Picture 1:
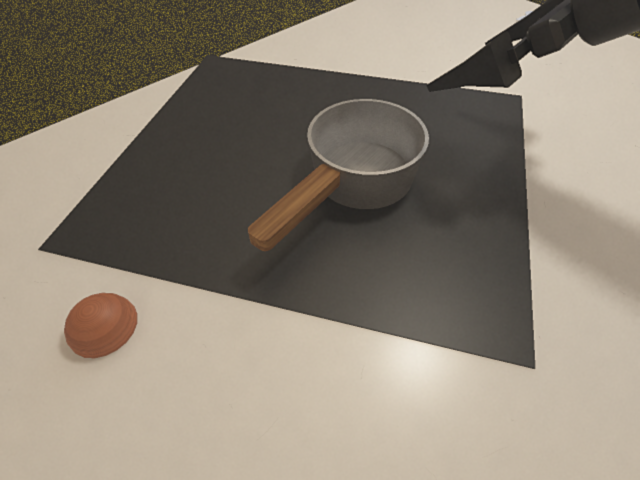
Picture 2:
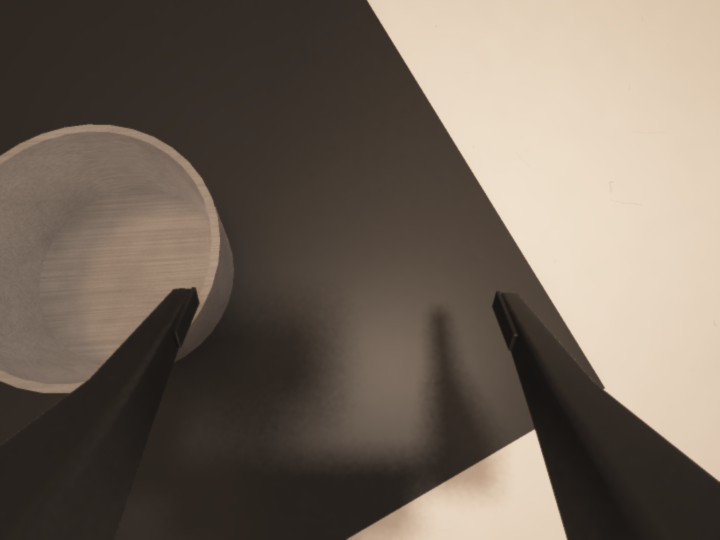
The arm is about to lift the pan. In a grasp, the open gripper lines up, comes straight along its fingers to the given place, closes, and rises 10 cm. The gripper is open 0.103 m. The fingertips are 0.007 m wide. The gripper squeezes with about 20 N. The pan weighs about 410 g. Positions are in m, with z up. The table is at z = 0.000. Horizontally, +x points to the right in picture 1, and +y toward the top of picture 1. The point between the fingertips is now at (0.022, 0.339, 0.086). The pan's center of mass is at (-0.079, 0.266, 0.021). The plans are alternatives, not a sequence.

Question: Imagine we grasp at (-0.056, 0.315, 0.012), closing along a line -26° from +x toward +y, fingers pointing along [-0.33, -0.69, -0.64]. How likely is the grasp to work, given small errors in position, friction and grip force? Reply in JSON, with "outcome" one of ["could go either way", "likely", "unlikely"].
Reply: {"outcome": "unlikely"}

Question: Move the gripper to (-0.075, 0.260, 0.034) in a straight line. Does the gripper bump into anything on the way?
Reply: Yes.

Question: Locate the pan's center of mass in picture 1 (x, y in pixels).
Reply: (361, 162)

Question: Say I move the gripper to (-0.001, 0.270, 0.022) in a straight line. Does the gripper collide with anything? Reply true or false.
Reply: true
